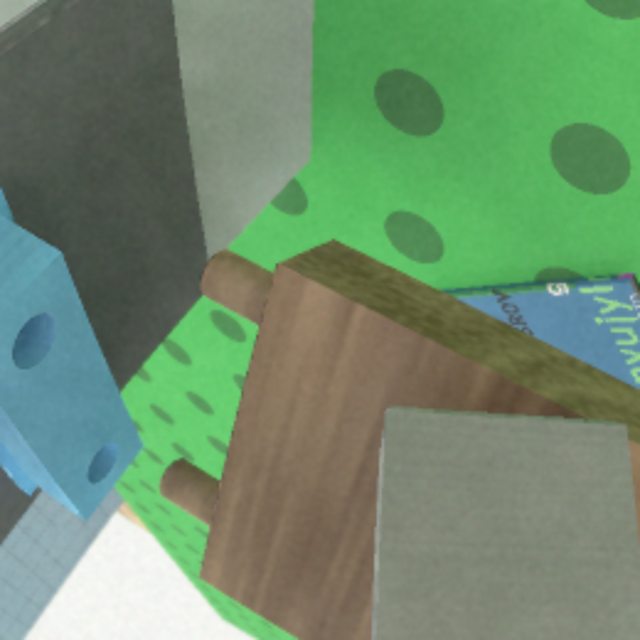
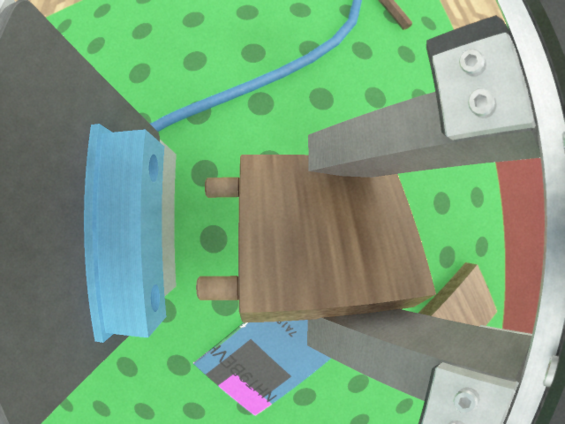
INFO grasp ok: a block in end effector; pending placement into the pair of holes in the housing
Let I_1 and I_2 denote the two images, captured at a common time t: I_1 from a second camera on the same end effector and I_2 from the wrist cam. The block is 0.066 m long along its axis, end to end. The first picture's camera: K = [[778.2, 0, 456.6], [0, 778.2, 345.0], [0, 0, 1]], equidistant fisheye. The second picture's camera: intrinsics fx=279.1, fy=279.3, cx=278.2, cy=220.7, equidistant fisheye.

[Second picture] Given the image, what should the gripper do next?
Twist the block 31° counterclockwise, as seen from its back end. Shift the block 0.013 m toward the camera. Then guide it straight in.
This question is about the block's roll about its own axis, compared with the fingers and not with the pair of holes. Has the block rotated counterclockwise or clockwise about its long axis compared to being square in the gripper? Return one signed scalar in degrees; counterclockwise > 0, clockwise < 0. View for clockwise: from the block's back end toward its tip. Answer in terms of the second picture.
-31
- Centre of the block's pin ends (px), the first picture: (188, 381)
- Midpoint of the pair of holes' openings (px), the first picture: (72, 410)
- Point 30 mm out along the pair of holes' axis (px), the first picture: (250, 525)
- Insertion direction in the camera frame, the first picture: [-0.88, -0.45, 0.14]
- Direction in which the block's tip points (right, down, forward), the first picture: [-0.88, -0.44, 0.16]
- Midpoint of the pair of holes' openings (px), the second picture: (152, 233)
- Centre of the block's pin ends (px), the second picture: (201, 233)
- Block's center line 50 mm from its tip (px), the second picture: (364, 229)
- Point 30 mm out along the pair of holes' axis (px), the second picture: (267, 234)
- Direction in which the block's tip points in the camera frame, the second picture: [-1.00, 0.02, -0.09]
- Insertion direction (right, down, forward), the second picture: [-1.00, 0.00, -0.10]
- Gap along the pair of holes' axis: 0.011 m
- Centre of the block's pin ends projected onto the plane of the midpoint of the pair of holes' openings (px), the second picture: (166, 232)
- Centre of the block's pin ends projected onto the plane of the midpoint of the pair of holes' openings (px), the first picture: (128, 345)
